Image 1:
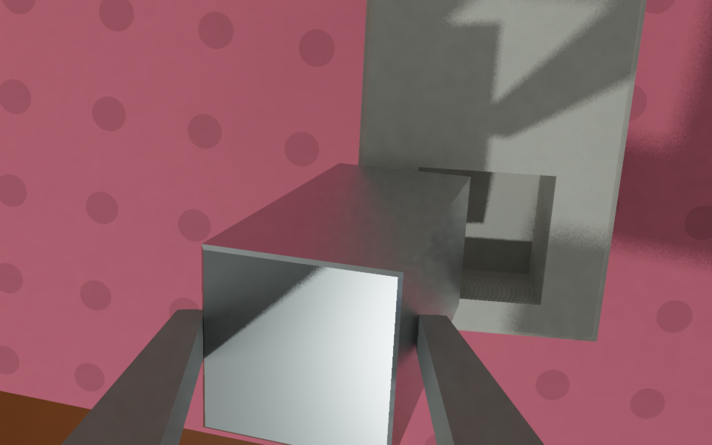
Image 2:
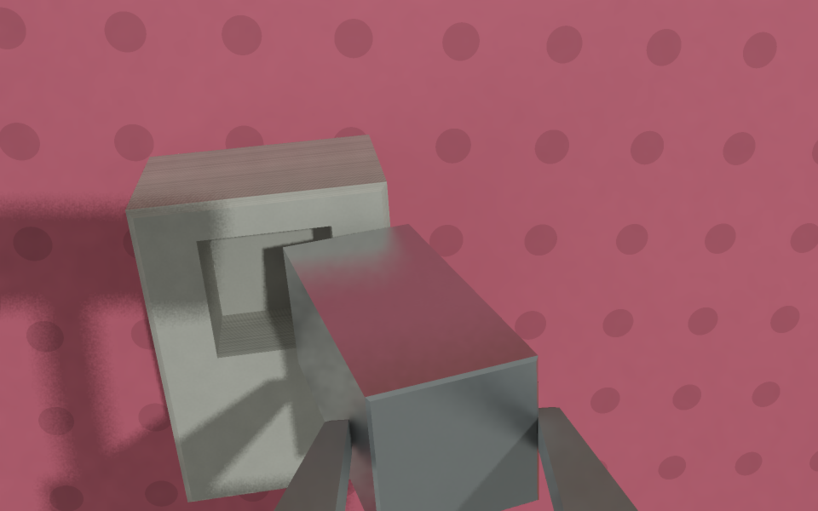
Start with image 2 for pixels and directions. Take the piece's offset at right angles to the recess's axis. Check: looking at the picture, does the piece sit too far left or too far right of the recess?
Too far right

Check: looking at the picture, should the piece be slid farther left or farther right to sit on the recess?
Farther left

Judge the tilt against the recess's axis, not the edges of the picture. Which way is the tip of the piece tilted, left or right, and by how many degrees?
Left, 11 degrees
